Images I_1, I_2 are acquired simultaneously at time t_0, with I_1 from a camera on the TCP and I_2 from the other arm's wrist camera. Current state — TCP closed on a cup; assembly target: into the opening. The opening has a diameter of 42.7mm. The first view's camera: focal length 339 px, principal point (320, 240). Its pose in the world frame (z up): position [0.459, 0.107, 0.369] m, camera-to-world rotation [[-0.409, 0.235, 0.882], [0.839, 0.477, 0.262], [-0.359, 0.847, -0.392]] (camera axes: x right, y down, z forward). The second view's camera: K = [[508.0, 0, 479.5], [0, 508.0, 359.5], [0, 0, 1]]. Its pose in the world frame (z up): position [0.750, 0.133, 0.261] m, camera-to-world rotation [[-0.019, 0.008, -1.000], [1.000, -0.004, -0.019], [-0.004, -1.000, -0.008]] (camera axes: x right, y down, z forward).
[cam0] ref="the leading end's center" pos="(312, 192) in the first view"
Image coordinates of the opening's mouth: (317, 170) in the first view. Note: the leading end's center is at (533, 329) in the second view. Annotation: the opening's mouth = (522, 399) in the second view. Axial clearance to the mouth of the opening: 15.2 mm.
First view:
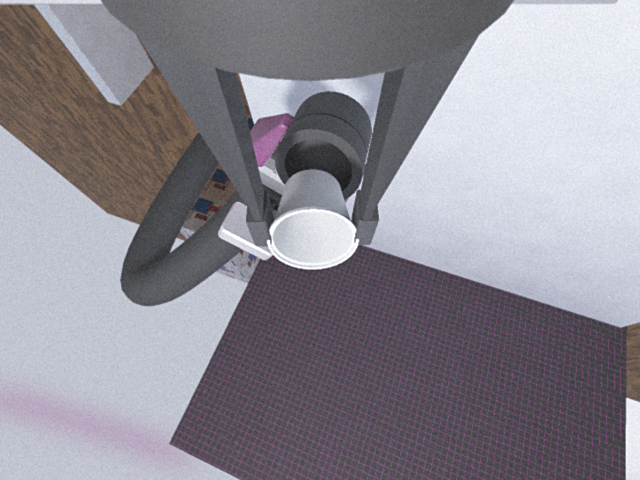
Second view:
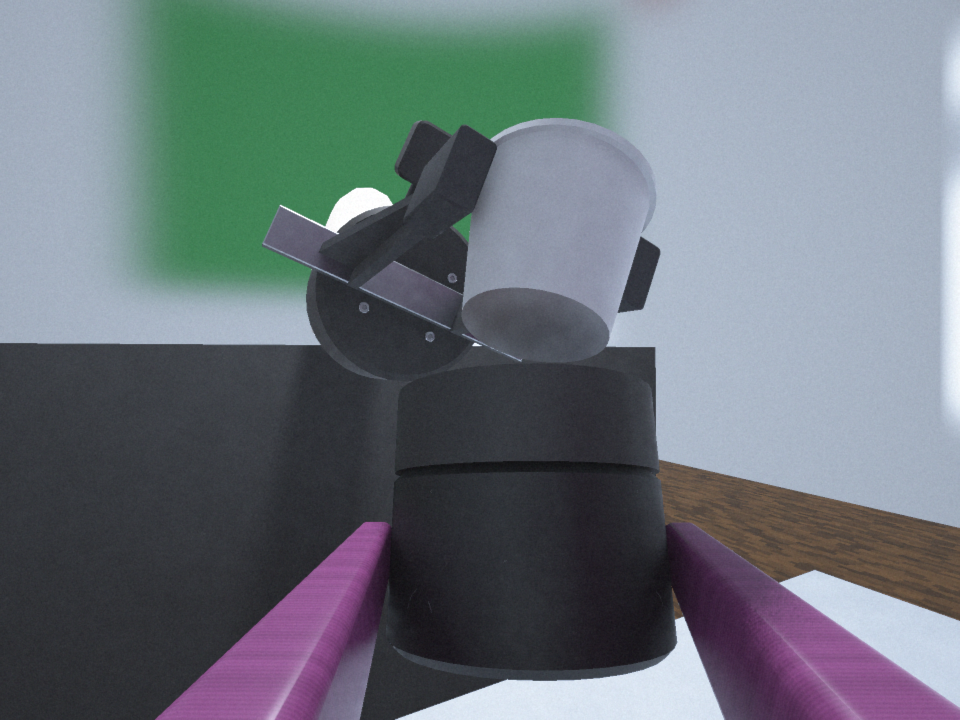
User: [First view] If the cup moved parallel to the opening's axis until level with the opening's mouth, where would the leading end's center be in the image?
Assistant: (317, 176)
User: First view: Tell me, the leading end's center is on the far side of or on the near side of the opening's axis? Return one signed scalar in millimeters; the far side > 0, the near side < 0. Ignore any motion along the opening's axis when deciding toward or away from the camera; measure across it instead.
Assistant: 4.9
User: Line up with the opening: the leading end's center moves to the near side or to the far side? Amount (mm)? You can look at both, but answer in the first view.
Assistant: Near side, 4.9 mm
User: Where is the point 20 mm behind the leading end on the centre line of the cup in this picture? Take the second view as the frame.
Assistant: (547, 257)
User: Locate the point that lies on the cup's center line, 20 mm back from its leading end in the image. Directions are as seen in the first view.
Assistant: (312, 215)
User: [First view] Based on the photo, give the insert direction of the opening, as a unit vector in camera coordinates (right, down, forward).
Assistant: [0.22, -0.73, 0.64]
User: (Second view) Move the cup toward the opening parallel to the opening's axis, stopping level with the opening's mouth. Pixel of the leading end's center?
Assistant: (535, 394)
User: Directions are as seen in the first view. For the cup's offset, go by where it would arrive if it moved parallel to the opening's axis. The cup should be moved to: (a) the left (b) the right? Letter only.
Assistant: a
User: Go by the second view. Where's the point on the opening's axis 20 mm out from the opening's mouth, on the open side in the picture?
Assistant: (520, 317)
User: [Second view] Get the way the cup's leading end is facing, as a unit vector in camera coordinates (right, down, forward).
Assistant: [-0.21, 0.89, -0.40]
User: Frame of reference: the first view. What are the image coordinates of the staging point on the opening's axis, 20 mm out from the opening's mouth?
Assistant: (310, 190)
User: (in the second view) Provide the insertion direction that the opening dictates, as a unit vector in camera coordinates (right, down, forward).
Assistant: [0.00, 0.95, -0.30]
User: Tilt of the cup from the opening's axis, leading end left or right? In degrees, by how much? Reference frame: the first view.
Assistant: Left, 13 degrees
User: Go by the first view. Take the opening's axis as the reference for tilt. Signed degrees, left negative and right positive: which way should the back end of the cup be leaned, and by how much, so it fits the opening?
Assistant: -13°
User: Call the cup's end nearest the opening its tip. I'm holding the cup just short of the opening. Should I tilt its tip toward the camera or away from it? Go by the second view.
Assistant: Away from the camera.
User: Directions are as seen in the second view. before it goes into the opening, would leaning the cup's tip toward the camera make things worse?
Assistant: yes
